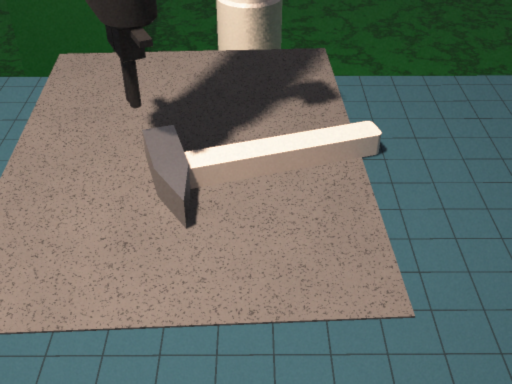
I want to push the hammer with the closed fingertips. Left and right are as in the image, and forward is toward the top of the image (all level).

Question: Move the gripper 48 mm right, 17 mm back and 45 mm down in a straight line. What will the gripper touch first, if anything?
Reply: The hammer
